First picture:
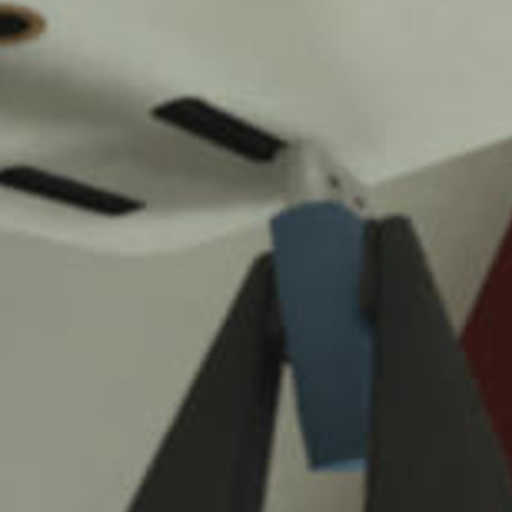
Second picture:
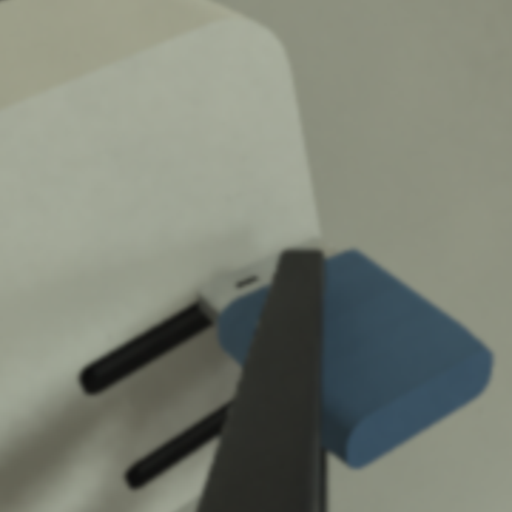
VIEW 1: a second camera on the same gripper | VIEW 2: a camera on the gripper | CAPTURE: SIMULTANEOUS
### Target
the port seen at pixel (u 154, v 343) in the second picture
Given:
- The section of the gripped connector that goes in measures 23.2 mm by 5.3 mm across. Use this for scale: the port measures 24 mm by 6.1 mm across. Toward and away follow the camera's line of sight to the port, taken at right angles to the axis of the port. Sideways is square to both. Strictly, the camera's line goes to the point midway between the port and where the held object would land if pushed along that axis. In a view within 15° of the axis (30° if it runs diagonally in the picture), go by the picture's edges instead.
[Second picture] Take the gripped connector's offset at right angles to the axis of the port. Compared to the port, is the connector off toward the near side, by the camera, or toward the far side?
Toward the far side, 6 mm.
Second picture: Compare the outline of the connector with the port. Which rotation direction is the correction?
Counterclockwise
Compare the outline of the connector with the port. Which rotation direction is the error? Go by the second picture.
Clockwise
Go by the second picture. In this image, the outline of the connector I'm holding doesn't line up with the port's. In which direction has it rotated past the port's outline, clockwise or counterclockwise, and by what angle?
Clockwise, 8°.
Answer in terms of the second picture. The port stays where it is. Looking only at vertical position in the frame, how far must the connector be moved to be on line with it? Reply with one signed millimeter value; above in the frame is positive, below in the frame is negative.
-19 mm
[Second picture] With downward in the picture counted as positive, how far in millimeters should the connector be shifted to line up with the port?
+19 mm
